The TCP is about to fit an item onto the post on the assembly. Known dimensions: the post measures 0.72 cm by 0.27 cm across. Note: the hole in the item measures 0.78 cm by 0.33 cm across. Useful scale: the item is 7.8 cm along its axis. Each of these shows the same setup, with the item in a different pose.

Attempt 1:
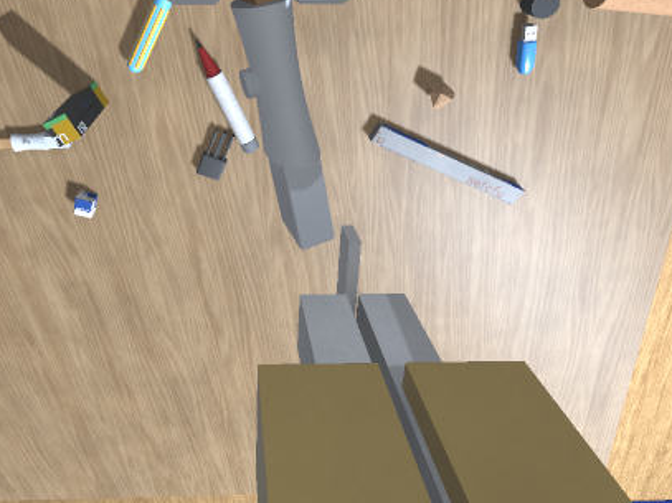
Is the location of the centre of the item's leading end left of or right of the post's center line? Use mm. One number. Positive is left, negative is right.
+9

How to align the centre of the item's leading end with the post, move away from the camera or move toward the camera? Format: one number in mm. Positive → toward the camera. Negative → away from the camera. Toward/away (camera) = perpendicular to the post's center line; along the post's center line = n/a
-5

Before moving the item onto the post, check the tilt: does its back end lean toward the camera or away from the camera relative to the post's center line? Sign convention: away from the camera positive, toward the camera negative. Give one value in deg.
-9
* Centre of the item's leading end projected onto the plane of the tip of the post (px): (306, 240)

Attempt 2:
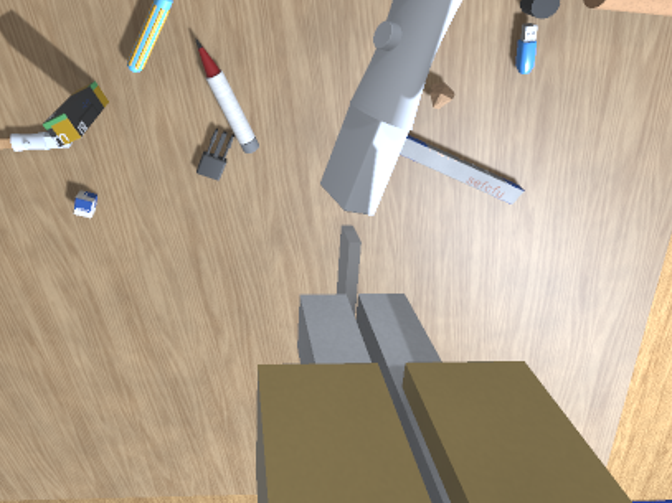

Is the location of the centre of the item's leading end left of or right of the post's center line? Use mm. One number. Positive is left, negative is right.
+2

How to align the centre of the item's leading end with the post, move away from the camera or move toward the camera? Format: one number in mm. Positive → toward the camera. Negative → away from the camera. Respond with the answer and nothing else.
-1

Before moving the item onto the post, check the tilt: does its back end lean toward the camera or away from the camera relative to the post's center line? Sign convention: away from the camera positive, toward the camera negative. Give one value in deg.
+6
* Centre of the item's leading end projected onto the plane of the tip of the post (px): (343, 233)

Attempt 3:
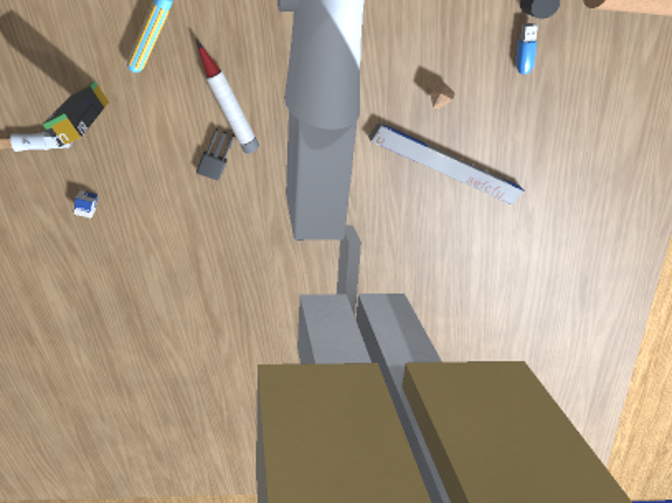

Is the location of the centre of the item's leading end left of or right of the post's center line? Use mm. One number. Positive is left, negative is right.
+7

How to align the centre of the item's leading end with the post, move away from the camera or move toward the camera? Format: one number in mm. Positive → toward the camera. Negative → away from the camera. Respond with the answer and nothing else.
-27

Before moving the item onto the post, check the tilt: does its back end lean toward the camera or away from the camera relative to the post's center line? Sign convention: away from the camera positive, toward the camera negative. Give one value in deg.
-9
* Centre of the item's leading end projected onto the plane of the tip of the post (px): (308, 310)

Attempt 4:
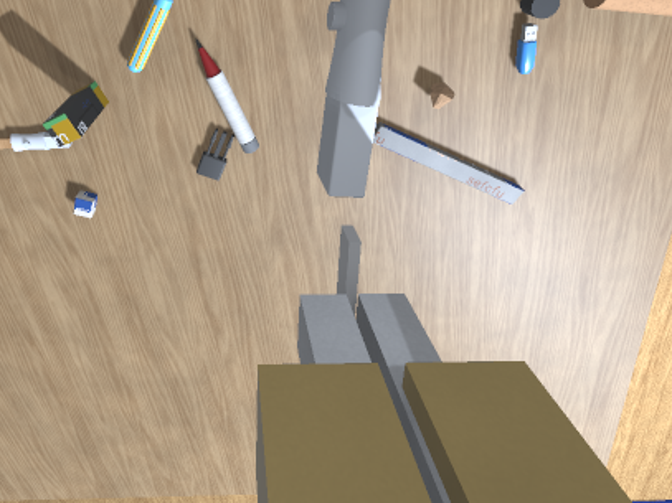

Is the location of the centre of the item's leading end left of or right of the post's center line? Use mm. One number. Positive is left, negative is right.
+3

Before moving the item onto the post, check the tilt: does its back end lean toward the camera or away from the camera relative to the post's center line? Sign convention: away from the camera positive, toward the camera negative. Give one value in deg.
+1
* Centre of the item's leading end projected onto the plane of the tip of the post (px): (335, 233)

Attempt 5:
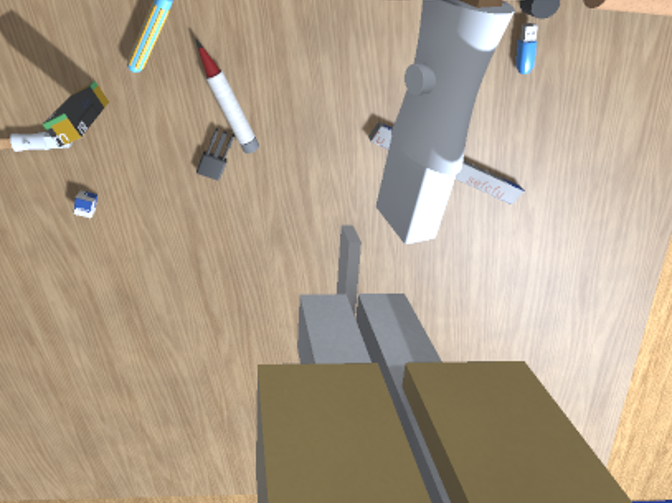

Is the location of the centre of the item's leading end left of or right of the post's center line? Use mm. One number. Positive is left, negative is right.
-11

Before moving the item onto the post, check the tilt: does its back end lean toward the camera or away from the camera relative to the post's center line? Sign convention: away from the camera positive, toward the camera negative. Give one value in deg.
-13
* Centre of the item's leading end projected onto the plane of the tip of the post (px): (402, 234)

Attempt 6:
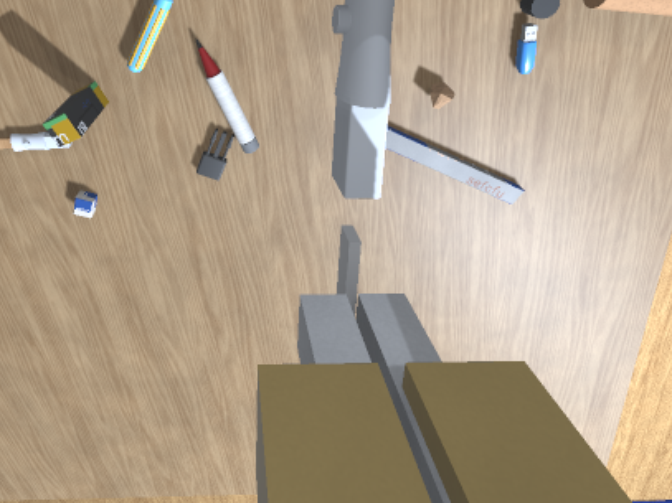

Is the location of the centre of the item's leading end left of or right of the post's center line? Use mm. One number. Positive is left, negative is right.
0

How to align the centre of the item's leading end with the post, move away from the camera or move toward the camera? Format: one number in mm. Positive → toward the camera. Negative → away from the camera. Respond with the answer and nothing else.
0

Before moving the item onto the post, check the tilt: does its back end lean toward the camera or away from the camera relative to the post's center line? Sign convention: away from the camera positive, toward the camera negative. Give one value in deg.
0
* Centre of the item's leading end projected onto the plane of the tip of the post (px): (350, 233)

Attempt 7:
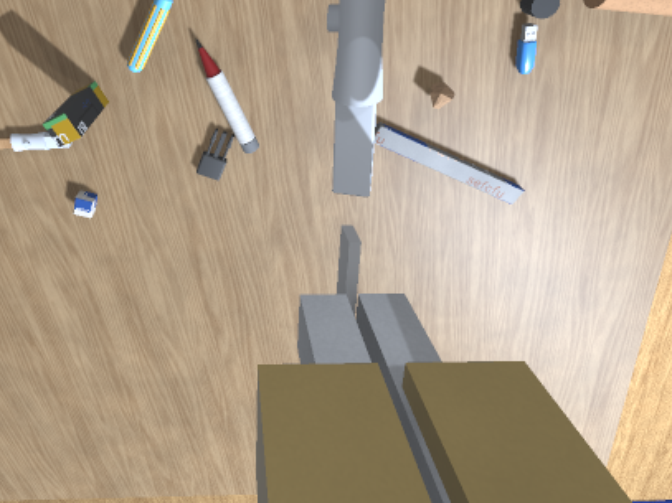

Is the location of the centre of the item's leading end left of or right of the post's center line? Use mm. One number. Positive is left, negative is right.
0

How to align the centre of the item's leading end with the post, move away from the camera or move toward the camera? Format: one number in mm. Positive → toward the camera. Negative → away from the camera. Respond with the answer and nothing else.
+1

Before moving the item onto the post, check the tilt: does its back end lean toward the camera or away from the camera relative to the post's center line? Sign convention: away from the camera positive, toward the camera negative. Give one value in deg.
-2
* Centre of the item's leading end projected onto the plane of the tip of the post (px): (349, 230)

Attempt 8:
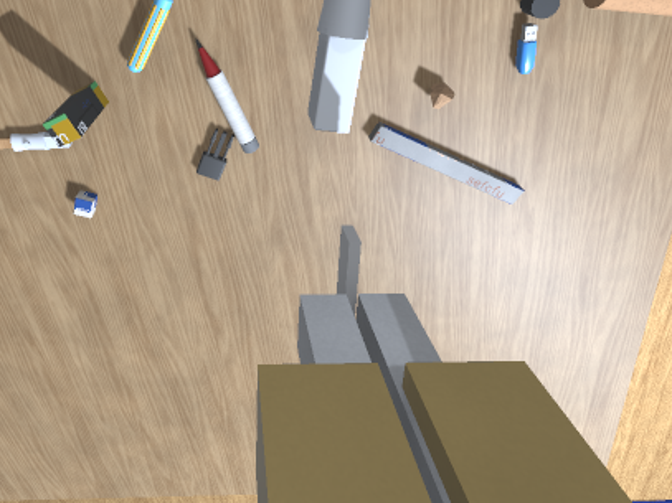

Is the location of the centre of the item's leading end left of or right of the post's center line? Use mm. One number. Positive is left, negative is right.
+7

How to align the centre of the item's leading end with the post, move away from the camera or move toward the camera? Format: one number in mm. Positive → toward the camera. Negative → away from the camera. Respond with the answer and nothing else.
+5
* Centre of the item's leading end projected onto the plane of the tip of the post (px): (321, 218)
